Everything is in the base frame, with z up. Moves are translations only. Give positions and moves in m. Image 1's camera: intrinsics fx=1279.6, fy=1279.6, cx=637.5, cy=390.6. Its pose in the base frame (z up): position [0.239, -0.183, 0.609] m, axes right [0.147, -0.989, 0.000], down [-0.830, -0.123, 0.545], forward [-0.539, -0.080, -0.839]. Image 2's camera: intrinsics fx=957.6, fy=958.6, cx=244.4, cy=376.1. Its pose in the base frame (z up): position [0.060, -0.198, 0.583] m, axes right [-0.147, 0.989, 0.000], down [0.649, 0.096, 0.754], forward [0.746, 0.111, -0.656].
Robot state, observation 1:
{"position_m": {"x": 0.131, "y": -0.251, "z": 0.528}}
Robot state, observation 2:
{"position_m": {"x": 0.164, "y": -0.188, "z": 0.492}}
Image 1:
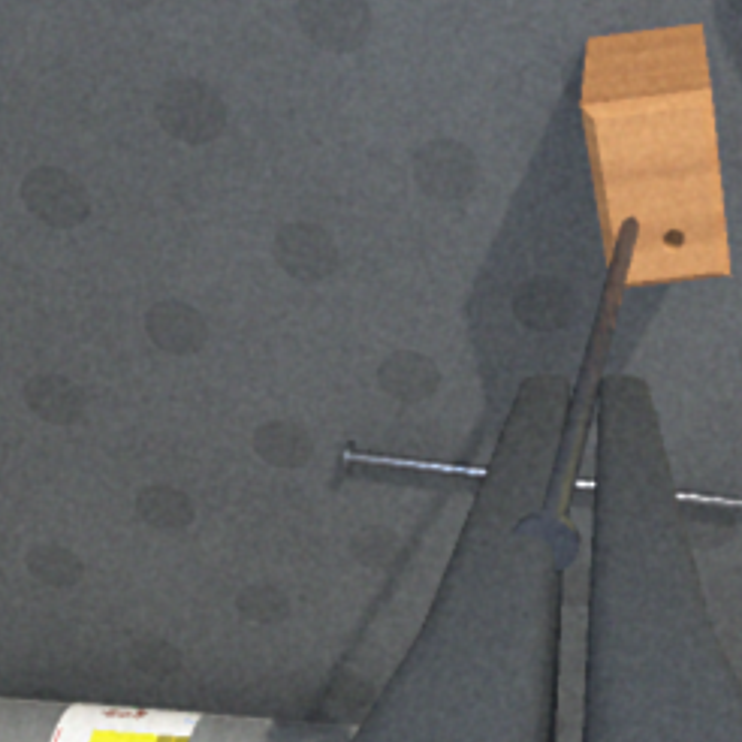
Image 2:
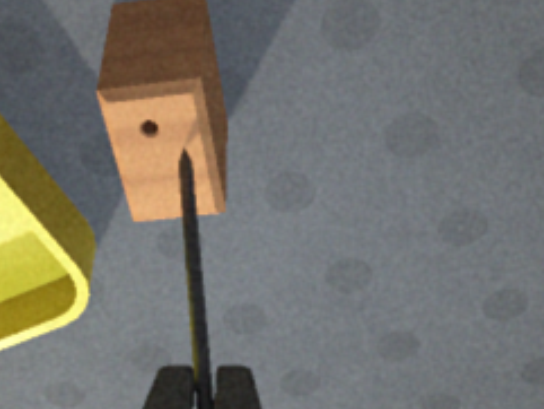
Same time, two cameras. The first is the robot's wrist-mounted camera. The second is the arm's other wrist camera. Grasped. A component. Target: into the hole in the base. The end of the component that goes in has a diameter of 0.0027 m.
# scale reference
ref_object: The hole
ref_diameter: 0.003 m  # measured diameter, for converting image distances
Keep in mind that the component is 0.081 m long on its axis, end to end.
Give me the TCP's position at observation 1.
{"x": 0.131, "y": -0.251, "z": 0.528}
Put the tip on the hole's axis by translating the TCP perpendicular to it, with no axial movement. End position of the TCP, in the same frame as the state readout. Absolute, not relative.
{"x": 0.161, "y": -0.194, "z": 0.492}
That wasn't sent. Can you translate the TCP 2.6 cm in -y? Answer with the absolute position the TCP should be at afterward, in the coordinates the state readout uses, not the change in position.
{"x": 0.164, "y": -0.214, "z": 0.492}
